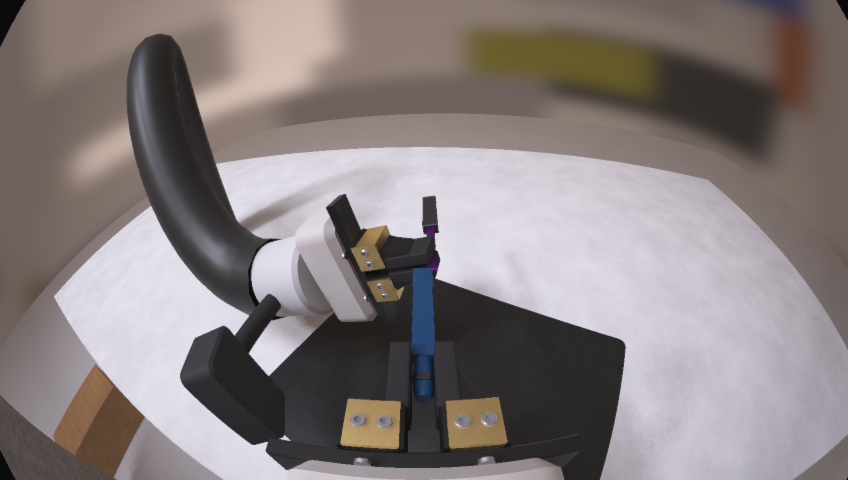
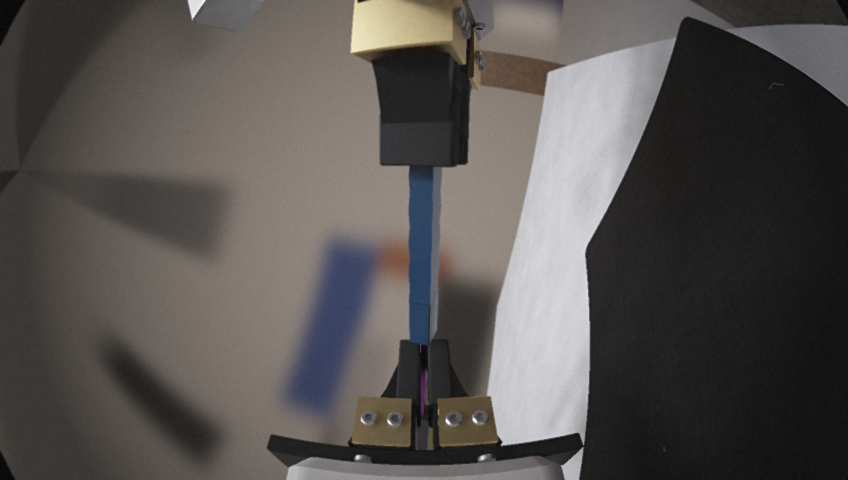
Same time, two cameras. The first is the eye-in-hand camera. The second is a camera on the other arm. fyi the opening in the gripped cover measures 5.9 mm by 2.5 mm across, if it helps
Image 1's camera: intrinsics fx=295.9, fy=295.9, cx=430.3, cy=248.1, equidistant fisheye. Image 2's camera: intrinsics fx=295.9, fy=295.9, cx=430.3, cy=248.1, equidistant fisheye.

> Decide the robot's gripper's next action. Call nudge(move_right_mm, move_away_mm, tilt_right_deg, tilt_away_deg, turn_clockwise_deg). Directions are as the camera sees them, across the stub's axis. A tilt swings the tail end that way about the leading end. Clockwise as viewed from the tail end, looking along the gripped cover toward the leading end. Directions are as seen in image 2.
nudge(0.7, 5.3, 1, -1, -8)

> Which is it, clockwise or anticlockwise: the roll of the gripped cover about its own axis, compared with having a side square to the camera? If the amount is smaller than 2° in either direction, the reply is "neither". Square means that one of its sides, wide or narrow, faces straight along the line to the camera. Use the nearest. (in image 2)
Clockwise
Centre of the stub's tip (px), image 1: (432, 270)
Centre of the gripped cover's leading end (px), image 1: (422, 273)
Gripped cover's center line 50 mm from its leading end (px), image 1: (423, 340)
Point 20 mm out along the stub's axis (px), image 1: (433, 293)
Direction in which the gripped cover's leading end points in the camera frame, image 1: [-0.03, -0.51, 0.86]
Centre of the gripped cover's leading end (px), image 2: (423, 335)
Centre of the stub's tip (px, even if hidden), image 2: (425, 330)
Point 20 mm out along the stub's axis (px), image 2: (427, 282)
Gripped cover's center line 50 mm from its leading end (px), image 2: (425, 194)
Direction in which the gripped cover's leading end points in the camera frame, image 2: [-0.02, 0.95, 0.32]
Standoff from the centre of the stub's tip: 1 mm
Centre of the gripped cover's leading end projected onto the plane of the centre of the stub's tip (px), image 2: (423, 338)
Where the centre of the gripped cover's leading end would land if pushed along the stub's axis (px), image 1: (422, 271)
